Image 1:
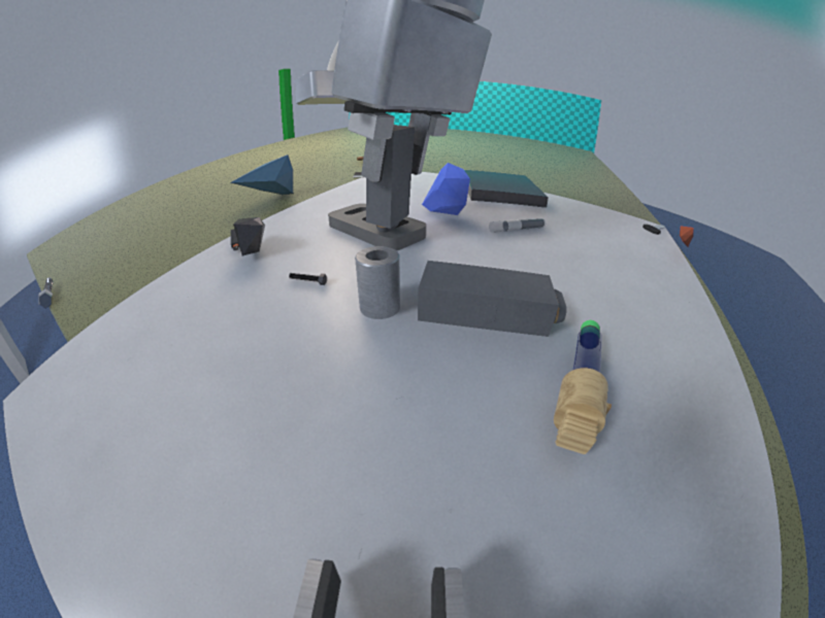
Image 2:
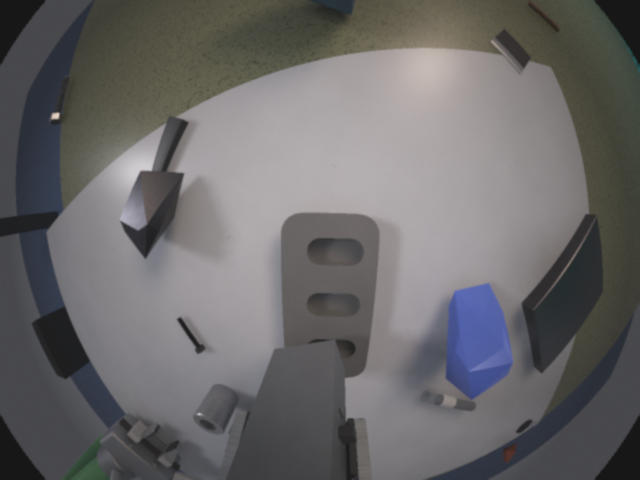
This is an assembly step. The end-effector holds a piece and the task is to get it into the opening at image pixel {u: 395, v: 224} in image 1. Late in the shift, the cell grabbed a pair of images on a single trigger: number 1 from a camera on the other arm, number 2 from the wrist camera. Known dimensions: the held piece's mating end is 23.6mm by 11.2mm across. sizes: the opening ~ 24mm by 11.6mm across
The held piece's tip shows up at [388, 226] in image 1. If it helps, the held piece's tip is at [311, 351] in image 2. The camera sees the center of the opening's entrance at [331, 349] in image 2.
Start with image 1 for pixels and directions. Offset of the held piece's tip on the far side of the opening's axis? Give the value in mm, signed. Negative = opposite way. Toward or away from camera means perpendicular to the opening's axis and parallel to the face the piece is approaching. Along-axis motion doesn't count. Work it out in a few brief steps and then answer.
Image 1: tip at [388, 226], opening at [395, 224]
Image 2: tip at [311, 351], opening at [331, 349]
Let g be the gap along the axis, d the offset away from image 1's camera, and s the offset to the right in image 1
s ≈ -6.0 mm
In image 1 it looks -2.1 mm out along the axis: 0.93 g + 0.36 d = -2.1
In image 2 it looks 1.3 mm out along the axis: 0.59 g - 0.57 d + 0.57 s = 1.3
Solving: g = 0.7 mm, d = -7.6 mm
Answer: -7.6
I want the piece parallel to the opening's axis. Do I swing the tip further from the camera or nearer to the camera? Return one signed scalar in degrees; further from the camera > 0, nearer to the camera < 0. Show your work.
If it were straight, the piece would be seen about 68° from end-on
It's seen about 65° from end-on
Its rear end leans 68 - 65 = 3° nearer to the camera, so its tip points further from the camera
Answer: -3
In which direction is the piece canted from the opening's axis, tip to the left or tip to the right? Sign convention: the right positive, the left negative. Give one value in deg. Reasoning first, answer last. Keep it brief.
Tip at [388, 226]
50 mm back along its center line: [390, 161]
If it were straight, that would be at [386, 160]
The difference has a component of 3.3 px to the right
At about 1.47 px/mm, that's 3.3 / 1.47 = 2.2 mm
Its rear end leans asin(2.2 / 50) = 3° that way, so its tip points to the left
Answer: -3
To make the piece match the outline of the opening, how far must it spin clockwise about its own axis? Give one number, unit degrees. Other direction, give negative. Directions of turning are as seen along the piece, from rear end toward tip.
16
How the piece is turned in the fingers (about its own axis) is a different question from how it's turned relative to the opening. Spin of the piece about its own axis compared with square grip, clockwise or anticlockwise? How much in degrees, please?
16° anticlockwise
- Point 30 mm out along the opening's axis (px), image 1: [395, 186]
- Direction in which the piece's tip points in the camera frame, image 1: [-0.06, 0.77, 0.63]
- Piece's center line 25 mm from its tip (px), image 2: [305, 389]
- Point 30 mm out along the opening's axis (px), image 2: [330, 392]
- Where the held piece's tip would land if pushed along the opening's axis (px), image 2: [311, 350]
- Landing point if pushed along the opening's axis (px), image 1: [388, 227]
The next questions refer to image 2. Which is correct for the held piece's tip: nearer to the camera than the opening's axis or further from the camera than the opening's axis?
Further
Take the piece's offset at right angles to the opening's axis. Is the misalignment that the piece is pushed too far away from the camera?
Yes
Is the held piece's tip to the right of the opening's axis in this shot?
No
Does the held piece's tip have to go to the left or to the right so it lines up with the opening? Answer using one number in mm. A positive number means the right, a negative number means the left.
9.5
